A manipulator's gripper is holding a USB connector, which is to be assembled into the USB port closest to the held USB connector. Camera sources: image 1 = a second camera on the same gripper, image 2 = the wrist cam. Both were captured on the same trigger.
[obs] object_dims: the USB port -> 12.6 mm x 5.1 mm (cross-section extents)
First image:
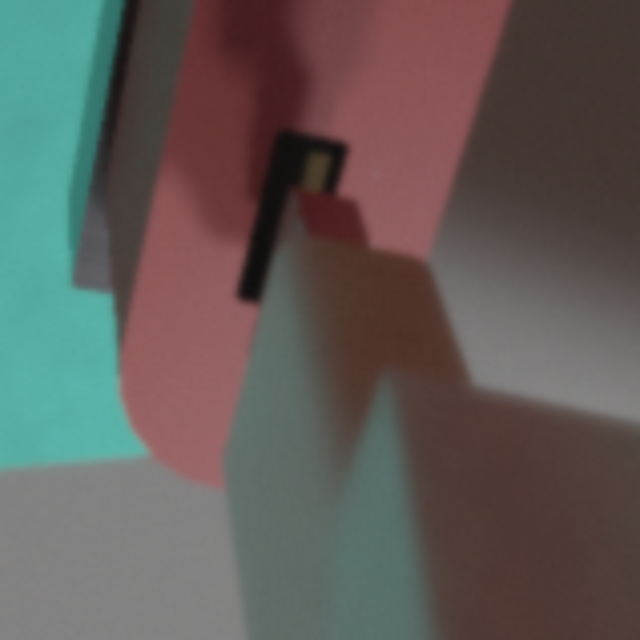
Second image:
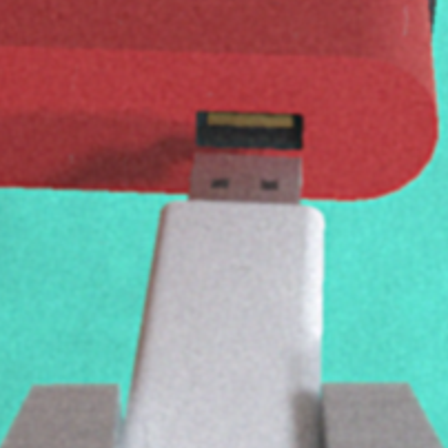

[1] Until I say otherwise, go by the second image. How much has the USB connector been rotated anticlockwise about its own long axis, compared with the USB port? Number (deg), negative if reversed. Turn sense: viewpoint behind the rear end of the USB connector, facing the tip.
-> 0
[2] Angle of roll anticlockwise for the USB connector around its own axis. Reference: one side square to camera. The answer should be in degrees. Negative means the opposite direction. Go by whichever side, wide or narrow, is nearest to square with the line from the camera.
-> +4
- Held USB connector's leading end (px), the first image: (300, 278)
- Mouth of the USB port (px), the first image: (291, 223)
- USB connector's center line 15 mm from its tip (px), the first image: (329, 396)
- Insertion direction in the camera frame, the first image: [-0.10, -0.67, 0.73]
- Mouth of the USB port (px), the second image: (249, 130)
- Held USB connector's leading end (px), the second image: (247, 170)
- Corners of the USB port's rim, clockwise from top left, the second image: (194, 109), (305, 113), (303, 151), (195, 147)
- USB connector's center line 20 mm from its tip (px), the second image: (236, 286)
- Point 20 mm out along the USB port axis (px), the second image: (239, 237)
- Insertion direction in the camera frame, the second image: [0.08, -0.67, 0.74]
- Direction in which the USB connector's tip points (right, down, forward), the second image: [0.08, -0.67, 0.74]
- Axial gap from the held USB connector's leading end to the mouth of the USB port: 0.78 cm
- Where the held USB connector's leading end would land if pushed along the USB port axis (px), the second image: (251, 132)
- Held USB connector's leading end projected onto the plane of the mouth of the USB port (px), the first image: (288, 226)
